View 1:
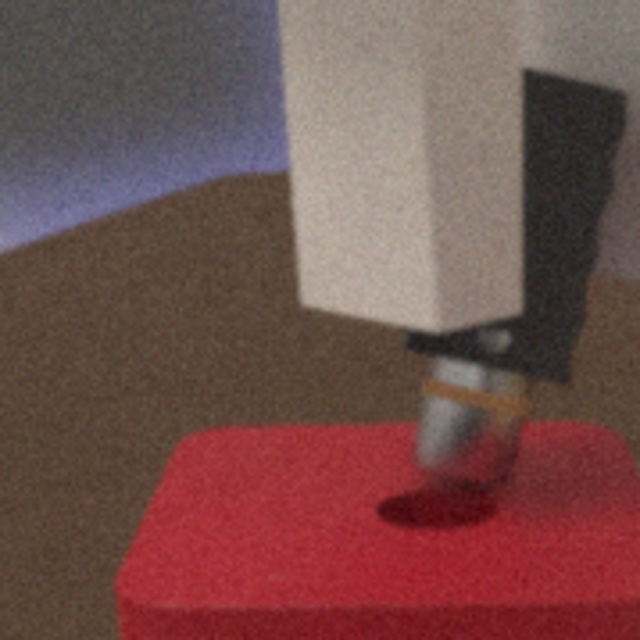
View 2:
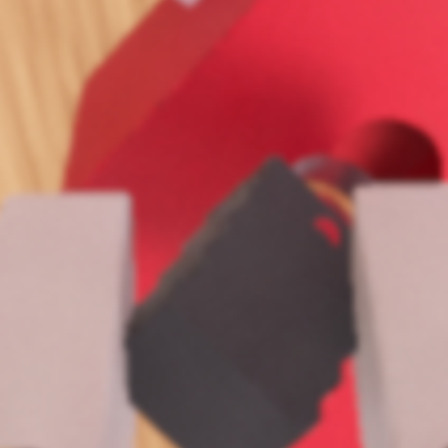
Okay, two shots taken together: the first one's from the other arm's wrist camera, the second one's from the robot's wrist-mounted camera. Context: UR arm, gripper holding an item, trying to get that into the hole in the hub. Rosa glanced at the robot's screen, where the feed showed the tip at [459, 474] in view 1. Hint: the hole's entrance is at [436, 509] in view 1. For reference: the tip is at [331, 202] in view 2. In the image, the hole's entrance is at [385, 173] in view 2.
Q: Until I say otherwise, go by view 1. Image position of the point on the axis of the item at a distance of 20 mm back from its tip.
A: [512, 231]
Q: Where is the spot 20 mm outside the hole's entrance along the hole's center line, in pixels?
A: [433, 255]
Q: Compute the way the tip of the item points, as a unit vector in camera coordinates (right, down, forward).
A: [-0.21, 0.97, 0.07]
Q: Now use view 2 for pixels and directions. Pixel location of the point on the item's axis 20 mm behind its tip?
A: [256, 316]
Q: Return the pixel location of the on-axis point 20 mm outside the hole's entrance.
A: [408, 286]
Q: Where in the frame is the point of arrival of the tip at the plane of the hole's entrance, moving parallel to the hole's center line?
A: [330, 195]
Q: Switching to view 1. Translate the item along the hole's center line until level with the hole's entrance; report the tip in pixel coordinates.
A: [459, 491]
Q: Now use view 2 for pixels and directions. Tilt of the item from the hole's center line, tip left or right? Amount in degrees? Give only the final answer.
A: 18° right
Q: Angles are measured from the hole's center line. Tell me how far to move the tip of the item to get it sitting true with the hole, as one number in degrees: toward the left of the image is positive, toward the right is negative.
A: 18°
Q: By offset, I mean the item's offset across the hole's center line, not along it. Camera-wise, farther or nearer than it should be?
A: Farther
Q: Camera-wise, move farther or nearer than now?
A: Nearer
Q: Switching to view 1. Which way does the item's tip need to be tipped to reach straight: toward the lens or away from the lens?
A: Away from the lens, by 13°.
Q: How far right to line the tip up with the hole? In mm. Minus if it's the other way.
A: -1.8
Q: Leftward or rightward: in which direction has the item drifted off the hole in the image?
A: Rightward
